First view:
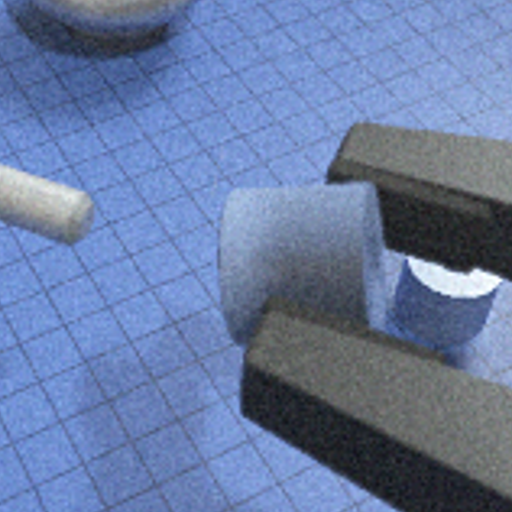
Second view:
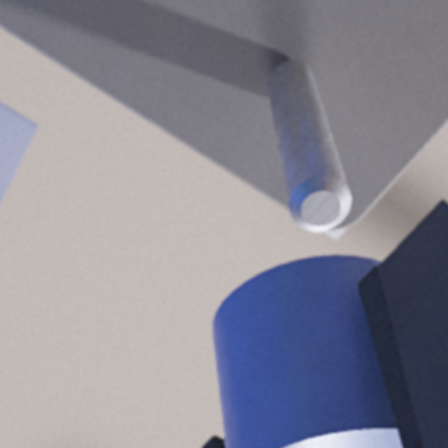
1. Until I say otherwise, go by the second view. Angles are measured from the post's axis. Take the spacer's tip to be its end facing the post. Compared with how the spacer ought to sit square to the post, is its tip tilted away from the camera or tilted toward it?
Toward it
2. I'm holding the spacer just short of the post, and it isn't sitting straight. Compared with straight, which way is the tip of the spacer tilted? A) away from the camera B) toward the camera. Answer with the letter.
B
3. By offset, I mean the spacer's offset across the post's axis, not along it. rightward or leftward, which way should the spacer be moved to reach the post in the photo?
rightward
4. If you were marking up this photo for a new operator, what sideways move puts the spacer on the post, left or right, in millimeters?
Right, 3 mm
